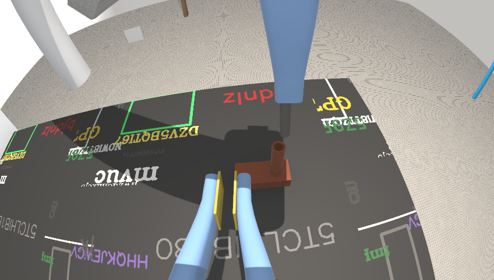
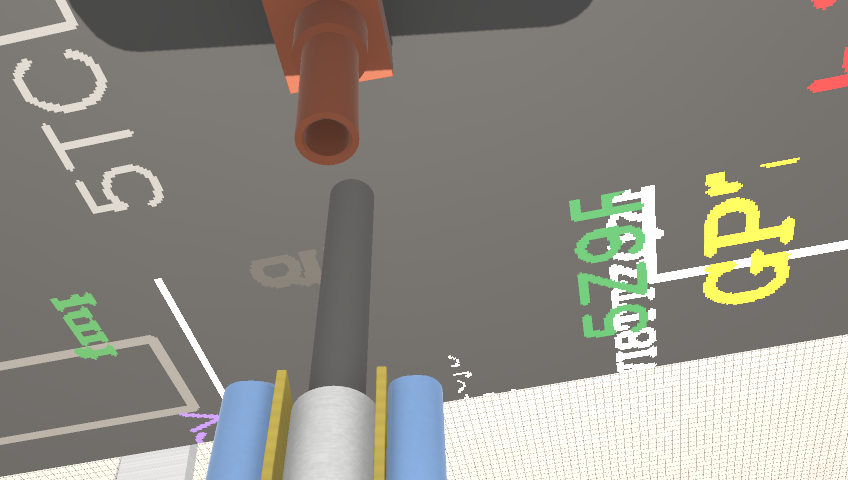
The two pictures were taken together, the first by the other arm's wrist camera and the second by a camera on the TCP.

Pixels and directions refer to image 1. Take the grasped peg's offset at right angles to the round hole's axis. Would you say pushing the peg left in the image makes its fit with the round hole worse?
No

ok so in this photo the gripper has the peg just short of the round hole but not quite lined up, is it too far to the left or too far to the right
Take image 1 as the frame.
too far to the right

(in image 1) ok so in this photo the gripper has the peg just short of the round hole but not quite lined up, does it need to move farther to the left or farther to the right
farther to the left

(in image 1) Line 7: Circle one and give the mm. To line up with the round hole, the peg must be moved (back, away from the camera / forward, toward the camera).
Forward, toward the camera, 4.8 mm

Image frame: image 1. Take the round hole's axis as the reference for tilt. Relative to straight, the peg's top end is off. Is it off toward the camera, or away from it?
toward

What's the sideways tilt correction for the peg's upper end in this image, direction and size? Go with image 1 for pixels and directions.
Right, 4°

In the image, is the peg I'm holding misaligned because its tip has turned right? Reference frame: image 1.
Yes

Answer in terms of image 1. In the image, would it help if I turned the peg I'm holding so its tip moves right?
No
